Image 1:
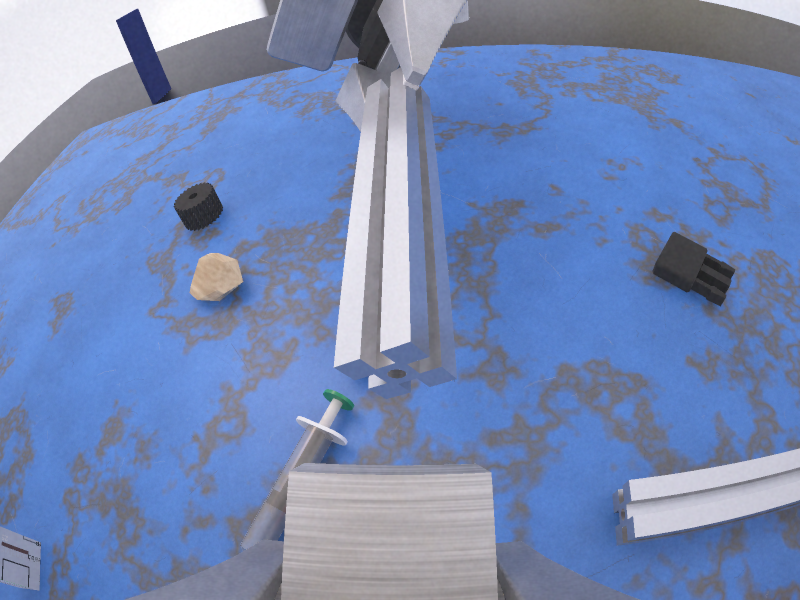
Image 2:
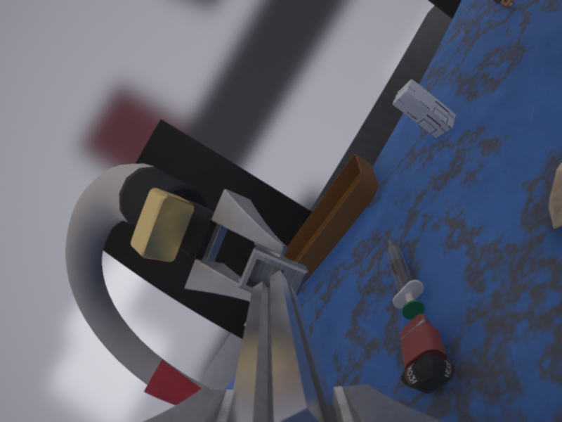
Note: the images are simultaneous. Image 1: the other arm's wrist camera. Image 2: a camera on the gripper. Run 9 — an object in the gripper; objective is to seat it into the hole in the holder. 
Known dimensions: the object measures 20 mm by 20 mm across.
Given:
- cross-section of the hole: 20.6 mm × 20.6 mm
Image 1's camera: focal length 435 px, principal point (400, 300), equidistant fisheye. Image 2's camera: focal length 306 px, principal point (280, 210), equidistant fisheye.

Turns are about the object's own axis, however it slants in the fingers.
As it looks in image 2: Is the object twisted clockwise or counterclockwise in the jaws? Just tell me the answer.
Counterclockwise

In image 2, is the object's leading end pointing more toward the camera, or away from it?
Away

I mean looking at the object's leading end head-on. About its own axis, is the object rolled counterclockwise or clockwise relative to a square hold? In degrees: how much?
Clockwise, 31°

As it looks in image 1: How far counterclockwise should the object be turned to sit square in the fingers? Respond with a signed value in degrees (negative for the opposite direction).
31
